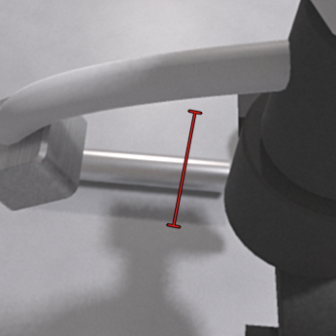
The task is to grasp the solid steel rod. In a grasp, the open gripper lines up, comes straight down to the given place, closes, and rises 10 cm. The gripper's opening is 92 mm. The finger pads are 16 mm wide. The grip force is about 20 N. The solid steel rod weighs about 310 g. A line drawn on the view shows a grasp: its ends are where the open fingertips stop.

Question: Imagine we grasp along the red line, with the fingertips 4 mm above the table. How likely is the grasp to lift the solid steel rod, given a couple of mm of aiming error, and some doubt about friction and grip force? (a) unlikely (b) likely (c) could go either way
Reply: b
